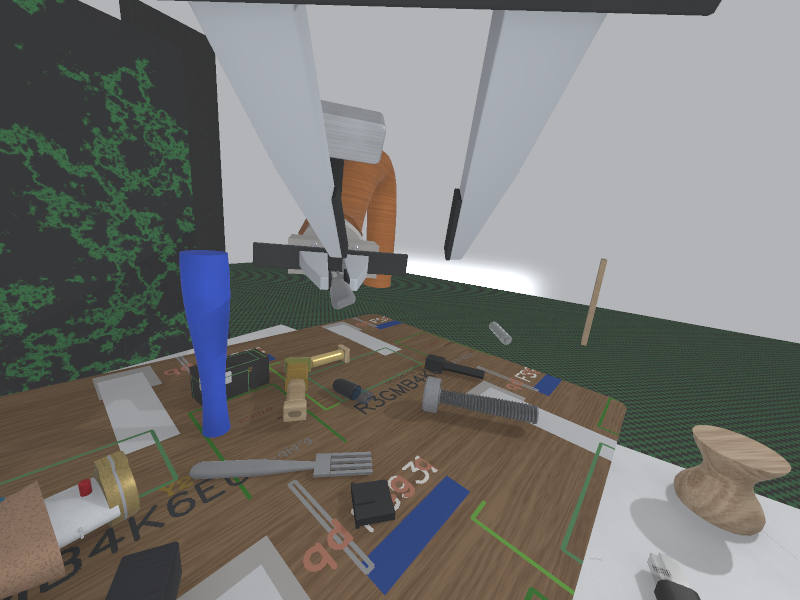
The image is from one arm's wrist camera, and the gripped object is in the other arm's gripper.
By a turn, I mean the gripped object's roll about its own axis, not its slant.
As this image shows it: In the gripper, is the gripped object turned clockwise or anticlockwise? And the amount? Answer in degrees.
Anticlockwise, 25°
